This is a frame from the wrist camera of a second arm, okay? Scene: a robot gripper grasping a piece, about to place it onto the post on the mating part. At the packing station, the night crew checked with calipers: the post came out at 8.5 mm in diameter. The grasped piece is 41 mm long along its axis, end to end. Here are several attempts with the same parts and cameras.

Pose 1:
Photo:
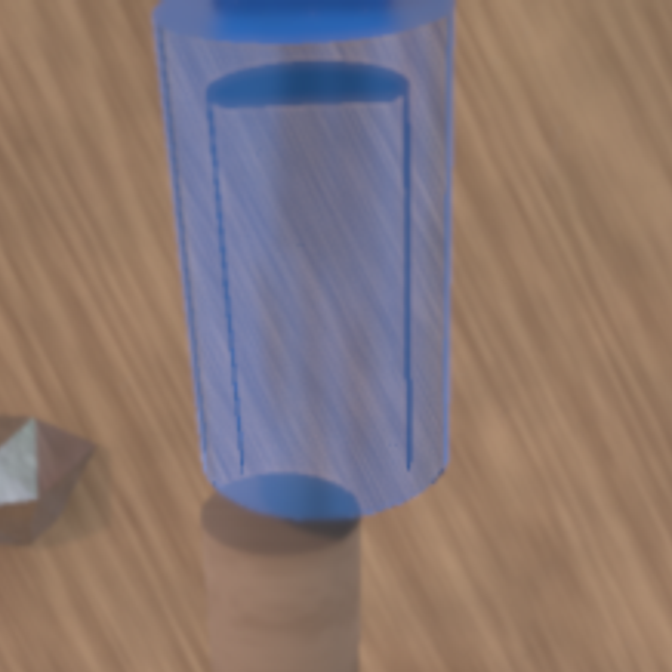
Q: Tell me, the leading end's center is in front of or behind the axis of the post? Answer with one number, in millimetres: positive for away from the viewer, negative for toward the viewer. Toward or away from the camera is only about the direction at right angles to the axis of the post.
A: +0.3
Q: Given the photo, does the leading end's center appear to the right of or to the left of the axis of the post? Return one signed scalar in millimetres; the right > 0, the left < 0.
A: +2.4
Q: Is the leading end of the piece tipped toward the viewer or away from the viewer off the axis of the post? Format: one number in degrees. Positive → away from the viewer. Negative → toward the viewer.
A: -0.9
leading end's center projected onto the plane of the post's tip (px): (326, 508)

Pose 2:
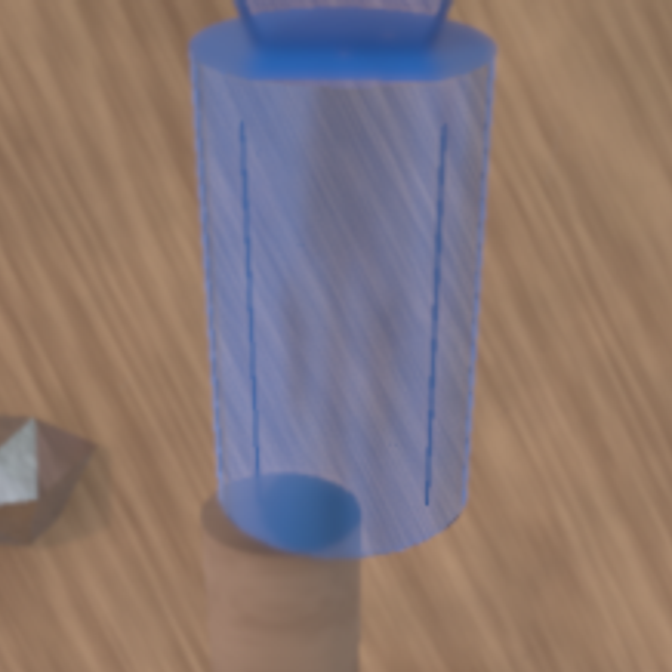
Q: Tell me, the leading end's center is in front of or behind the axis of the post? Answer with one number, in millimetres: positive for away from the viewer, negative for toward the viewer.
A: -1.3
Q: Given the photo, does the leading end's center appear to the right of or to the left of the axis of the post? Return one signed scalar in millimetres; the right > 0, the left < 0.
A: +3.3
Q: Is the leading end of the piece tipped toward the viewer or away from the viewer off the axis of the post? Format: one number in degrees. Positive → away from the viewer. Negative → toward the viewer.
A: 0.0
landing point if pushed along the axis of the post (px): (343, 525)

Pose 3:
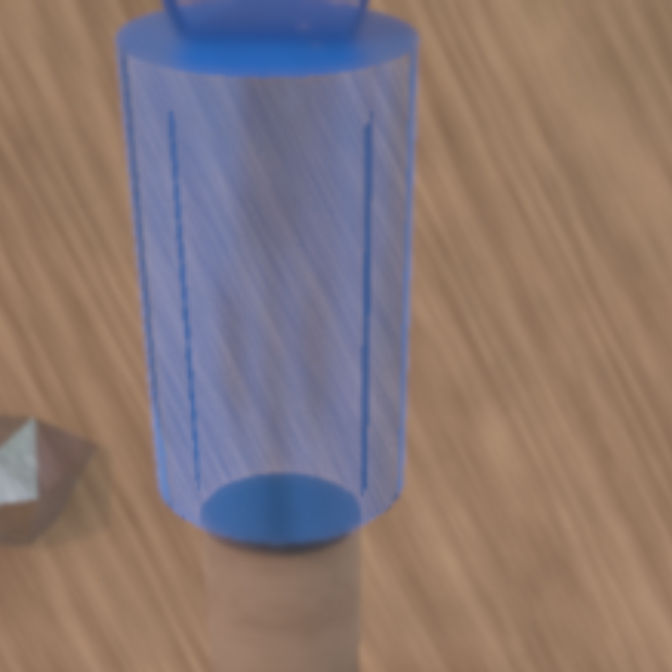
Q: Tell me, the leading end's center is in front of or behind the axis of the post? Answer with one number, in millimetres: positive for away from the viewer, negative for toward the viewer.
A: -0.1
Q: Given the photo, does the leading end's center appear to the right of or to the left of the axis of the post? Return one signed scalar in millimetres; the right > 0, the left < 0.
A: +0.1
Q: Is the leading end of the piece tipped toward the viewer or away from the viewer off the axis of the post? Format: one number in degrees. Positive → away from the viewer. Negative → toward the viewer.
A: 0.0
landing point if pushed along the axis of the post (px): (283, 513)

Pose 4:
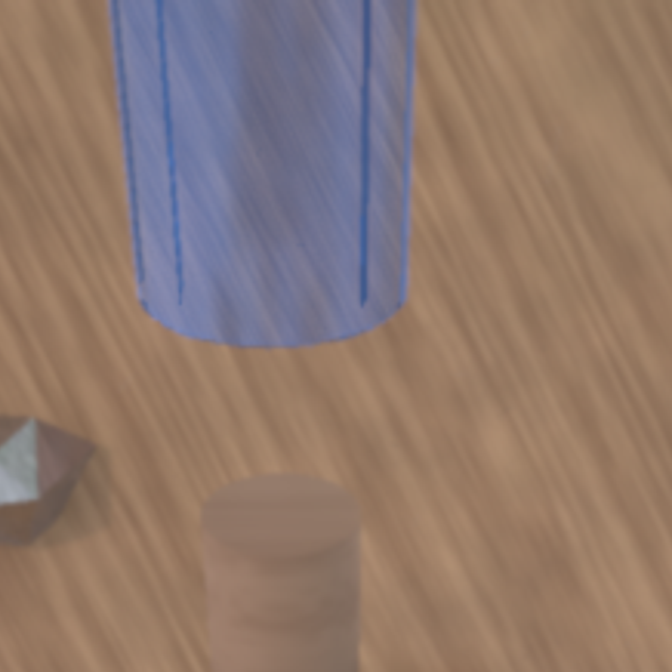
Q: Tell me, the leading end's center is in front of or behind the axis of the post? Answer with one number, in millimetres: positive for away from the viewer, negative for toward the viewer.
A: 0.0
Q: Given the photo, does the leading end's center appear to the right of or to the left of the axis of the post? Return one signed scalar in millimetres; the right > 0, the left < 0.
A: 0.0
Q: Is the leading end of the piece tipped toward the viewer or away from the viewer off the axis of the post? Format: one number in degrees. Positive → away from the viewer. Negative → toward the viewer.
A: 0.0
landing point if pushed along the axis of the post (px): (280, 512)

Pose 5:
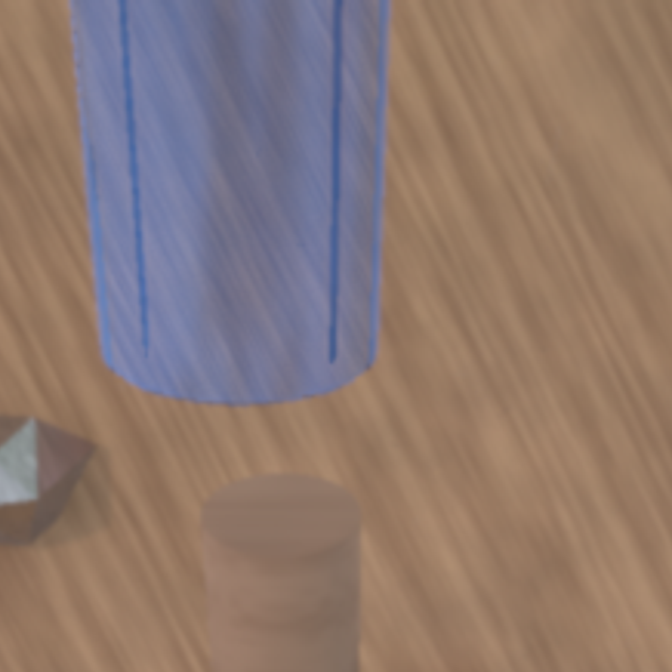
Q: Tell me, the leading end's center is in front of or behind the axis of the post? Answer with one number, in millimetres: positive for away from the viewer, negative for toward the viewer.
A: -2.9
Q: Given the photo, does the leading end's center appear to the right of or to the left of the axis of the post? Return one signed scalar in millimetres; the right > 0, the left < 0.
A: -1.6
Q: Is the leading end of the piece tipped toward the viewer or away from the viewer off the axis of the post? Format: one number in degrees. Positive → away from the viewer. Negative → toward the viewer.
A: -2.5
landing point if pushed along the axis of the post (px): (250, 543)

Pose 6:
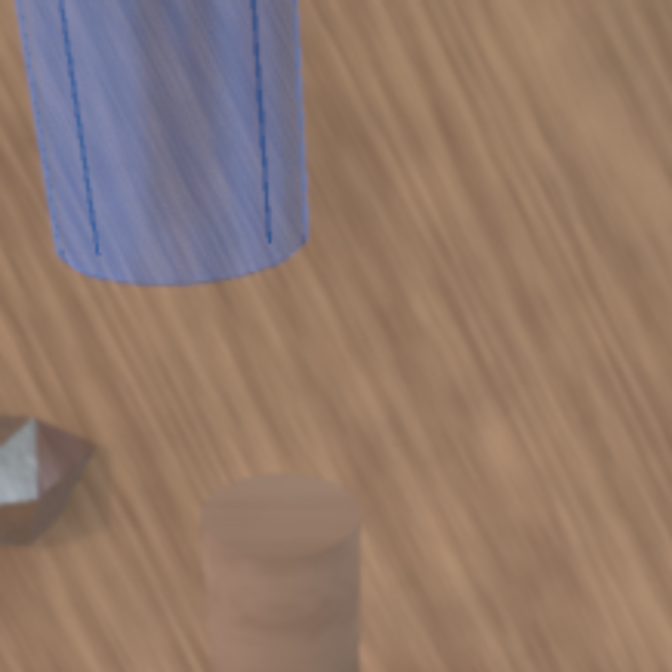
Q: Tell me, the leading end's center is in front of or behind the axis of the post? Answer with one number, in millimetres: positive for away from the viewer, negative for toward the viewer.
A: +6.2
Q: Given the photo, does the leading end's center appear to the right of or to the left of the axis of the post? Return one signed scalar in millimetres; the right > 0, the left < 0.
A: -4.2
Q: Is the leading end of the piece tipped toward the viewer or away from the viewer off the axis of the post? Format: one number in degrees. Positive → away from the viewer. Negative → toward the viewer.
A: -1.2
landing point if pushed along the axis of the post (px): (199, 458)

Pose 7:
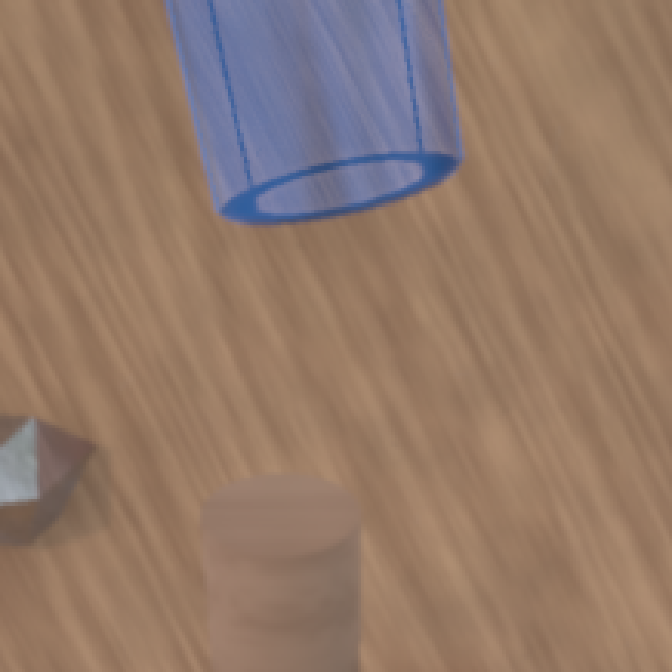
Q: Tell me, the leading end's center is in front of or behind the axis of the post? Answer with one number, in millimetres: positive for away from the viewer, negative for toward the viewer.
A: +6.8
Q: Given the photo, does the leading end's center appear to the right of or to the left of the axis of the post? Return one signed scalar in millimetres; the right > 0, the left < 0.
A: +3.3
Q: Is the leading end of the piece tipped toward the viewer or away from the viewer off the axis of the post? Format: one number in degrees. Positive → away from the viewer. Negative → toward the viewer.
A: -6.3
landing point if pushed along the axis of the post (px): (339, 449)

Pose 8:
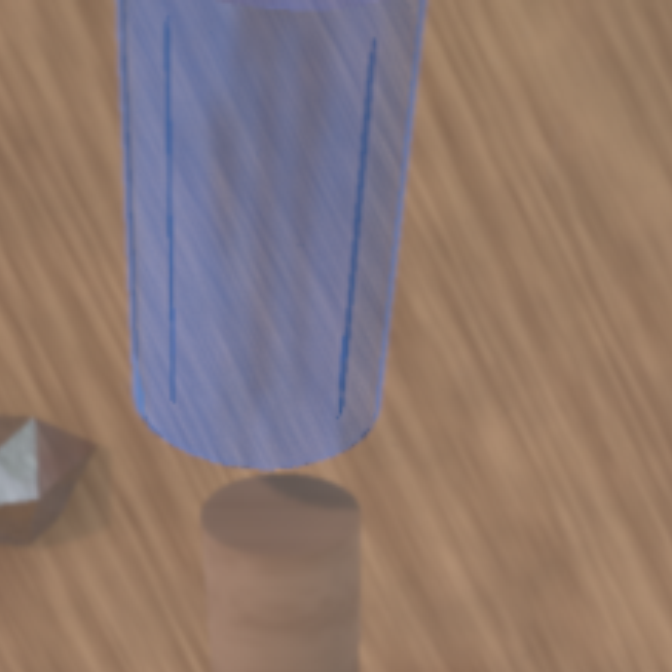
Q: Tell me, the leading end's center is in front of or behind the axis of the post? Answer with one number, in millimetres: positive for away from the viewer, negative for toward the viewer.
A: +2.2
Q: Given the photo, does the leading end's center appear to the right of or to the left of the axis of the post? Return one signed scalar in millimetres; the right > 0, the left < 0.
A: -1.0
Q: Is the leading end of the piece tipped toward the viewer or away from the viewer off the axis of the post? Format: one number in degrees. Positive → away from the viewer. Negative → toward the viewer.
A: +8.1
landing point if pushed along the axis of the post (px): (262, 492)
